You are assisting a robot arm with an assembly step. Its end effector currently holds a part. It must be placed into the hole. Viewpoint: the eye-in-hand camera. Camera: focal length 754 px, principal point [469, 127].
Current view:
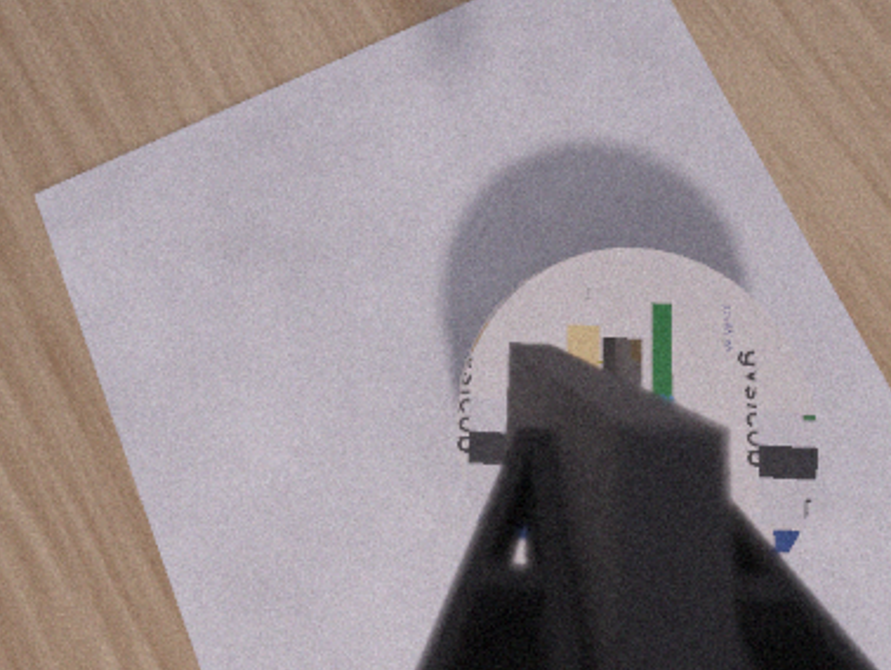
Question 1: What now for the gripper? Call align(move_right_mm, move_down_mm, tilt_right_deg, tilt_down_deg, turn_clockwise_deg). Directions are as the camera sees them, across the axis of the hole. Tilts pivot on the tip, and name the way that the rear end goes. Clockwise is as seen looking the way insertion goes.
align(27.5, 3.7, -2, 0, 0)
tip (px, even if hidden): [527, 405]
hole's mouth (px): [622, 385]
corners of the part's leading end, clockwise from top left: [511, 345], [547, 346], [544, 467], [507, 466]
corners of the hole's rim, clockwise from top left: [602, 336], [642, 338], [642, 436], [601, 434]
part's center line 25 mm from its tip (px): [548, 433]
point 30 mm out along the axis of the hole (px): [652, 403]
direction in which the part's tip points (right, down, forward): [-0.03, 0.21, 0.98]
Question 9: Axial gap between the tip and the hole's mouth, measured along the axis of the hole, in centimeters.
Can't tell exactly when looking along the axis: probably 4.50 to 6.60 cm. A look from the side would settle it.
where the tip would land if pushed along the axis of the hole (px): [507, 369]
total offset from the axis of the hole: 2.77 cm
